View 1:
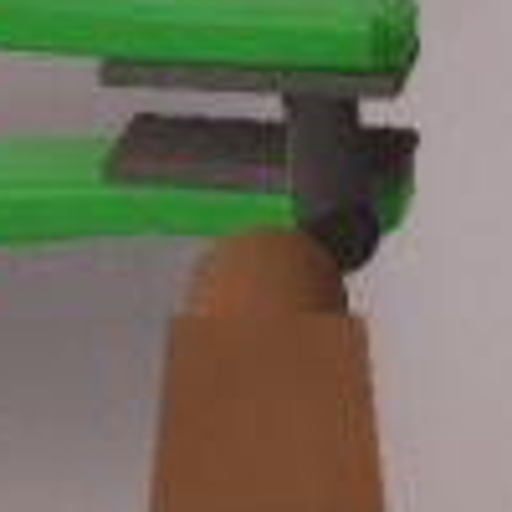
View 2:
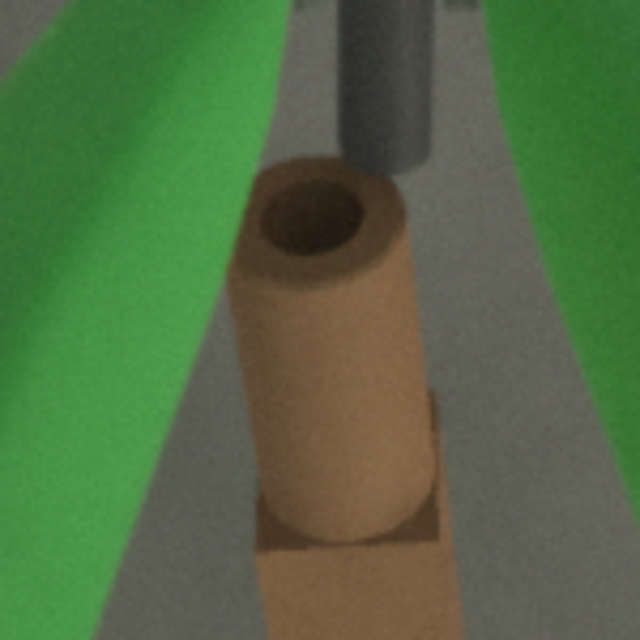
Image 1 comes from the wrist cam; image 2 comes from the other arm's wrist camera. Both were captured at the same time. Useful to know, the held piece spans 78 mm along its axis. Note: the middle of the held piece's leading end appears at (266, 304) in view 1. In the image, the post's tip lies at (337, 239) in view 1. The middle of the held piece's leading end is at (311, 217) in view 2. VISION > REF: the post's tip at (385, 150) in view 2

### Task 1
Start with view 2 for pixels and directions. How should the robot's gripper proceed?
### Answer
Swing the held piece's tail end 5 deg left, pivoting on its leading end. Move the held piece 4.1 mm right and 4.4 mm away from the camera. Then guide it straight on.
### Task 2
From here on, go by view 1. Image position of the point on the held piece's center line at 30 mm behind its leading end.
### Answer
(267, 459)
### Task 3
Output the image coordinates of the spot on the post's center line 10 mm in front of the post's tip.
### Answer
(345, 297)
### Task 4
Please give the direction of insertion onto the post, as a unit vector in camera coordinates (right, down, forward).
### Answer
[-0.02, -0.49, 0.87]
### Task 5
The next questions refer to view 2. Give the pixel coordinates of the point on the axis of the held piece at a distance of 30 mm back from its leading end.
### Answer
(362, 574)
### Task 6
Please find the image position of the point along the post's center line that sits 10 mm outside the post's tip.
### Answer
(385, 275)
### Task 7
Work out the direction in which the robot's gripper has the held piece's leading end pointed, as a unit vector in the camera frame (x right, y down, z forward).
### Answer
[-0.09, -0.84, -0.54]
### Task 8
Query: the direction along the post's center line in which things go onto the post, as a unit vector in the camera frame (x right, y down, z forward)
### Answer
[0.00, -0.83, -0.56]
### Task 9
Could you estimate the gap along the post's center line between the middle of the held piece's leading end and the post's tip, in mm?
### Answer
0.6 mm
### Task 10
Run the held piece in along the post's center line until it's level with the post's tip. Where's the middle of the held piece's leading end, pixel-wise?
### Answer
(311, 209)
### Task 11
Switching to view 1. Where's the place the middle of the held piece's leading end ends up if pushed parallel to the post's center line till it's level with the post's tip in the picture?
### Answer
(266, 301)
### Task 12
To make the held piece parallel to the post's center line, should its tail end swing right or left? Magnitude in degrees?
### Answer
Right, 1 deg
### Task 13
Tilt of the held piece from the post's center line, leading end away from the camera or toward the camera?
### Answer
Away
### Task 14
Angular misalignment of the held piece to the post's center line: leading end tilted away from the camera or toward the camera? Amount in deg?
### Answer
Away, 5 deg
